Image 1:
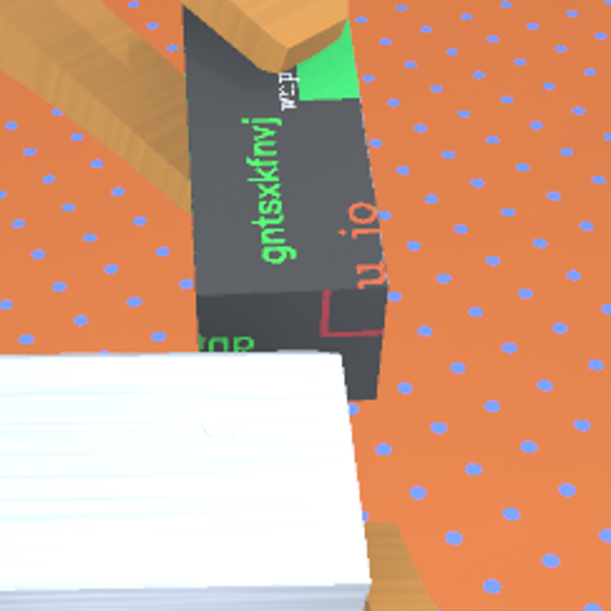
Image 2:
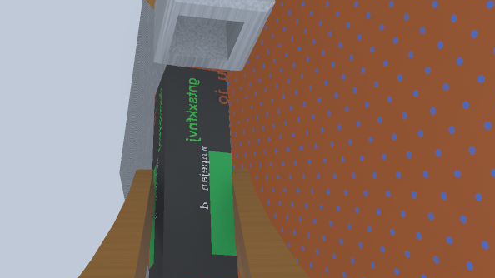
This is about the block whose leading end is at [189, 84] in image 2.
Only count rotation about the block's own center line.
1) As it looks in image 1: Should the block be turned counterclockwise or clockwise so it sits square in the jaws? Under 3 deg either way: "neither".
clockwise
